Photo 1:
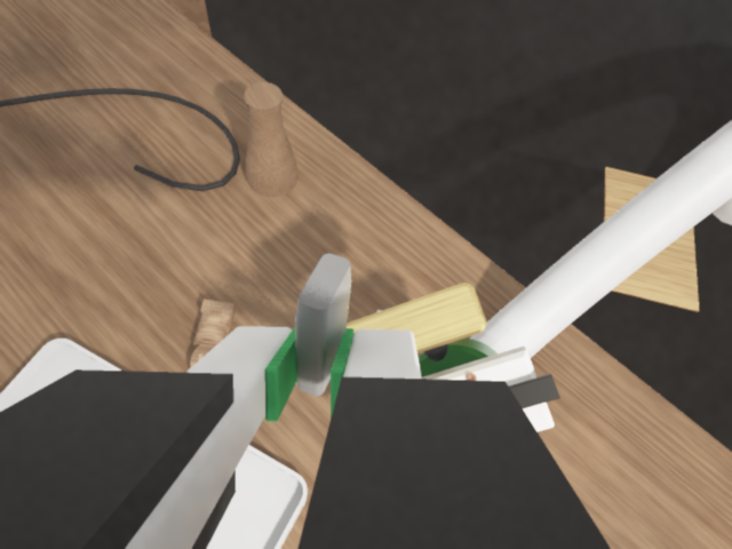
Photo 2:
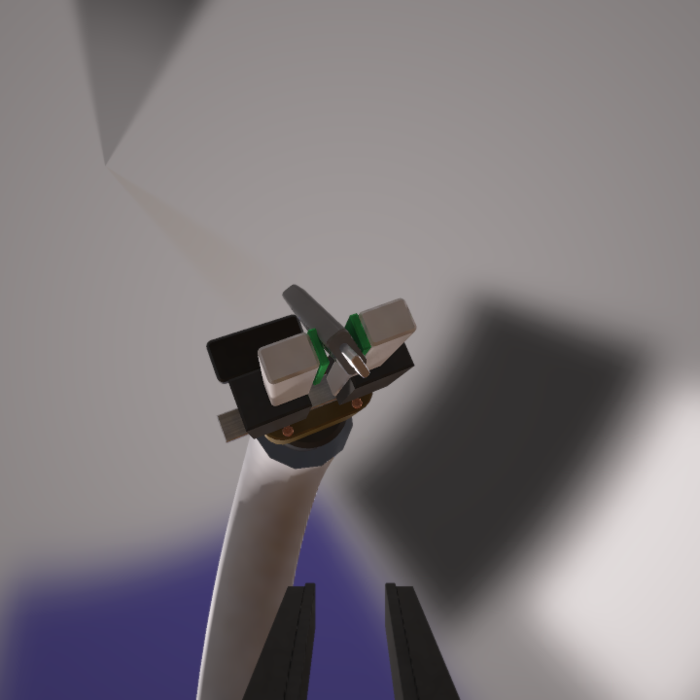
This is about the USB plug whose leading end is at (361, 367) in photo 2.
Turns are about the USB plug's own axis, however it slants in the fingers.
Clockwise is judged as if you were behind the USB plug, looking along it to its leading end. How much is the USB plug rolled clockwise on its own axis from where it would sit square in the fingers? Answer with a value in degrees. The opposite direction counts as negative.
19
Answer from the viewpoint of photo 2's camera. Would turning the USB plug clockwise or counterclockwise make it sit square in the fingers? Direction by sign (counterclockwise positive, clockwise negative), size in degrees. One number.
-19
